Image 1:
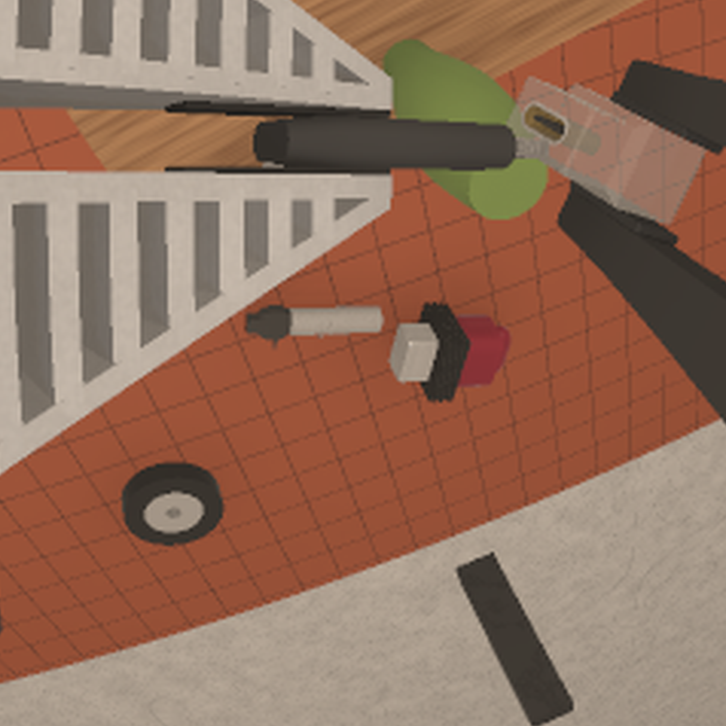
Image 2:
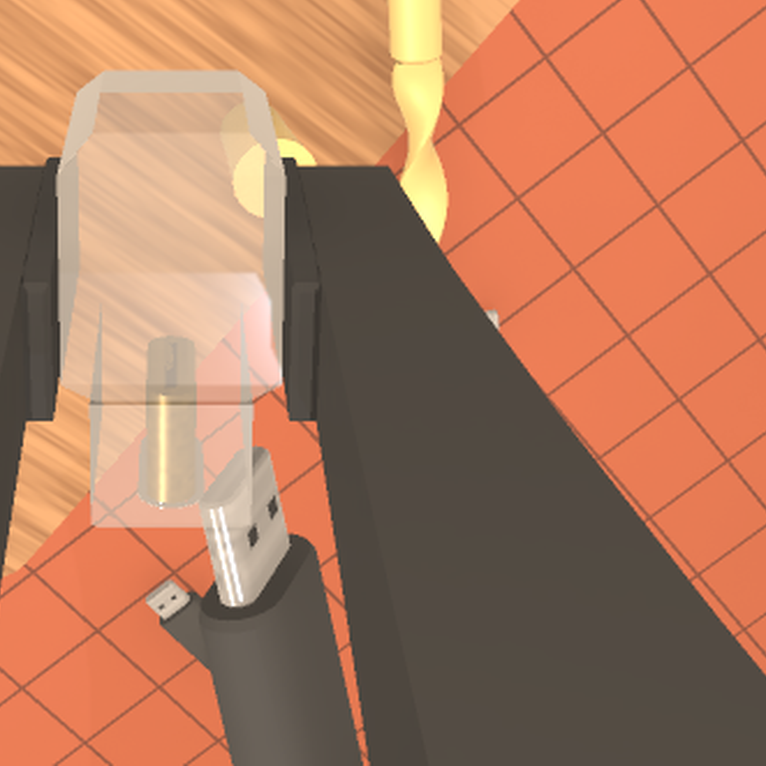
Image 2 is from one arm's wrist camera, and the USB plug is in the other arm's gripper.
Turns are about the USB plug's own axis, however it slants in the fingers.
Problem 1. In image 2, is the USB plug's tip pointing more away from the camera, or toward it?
Toward

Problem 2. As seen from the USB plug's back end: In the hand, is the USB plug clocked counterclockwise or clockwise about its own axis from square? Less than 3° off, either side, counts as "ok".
ok

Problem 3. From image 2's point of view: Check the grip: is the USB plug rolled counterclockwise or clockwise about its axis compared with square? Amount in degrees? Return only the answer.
0°
